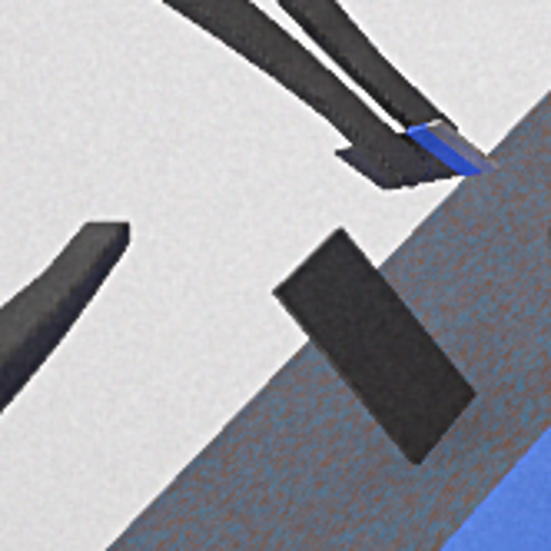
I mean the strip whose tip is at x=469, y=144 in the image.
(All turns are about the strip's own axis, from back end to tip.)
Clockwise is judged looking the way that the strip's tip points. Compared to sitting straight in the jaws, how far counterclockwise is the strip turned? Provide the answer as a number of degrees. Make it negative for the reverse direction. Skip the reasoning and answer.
-18

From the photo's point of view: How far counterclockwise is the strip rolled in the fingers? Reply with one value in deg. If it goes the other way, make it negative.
18
